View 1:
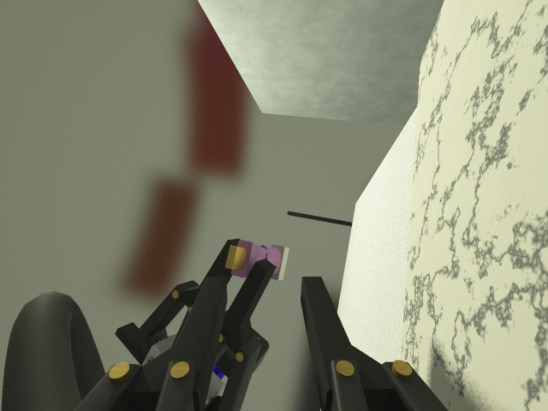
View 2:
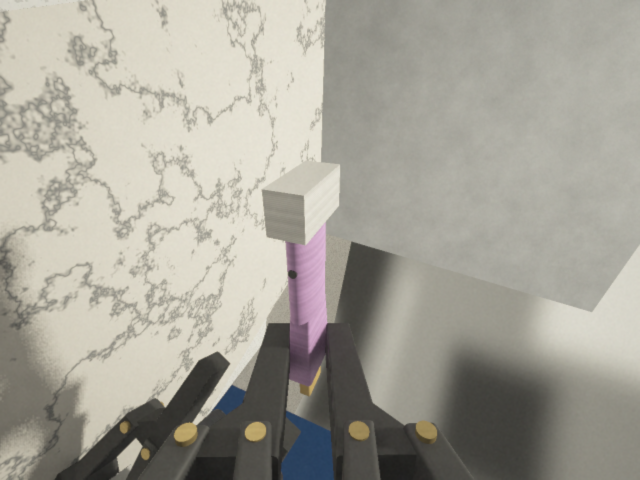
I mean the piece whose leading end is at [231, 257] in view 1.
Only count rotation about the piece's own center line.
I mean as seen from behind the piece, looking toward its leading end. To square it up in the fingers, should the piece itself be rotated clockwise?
No

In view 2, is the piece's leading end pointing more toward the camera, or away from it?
Away

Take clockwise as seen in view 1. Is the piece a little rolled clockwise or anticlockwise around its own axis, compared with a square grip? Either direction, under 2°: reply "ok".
Anticlockwise

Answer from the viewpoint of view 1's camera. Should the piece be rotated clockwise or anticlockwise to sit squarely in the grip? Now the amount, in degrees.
Clockwise, 23°
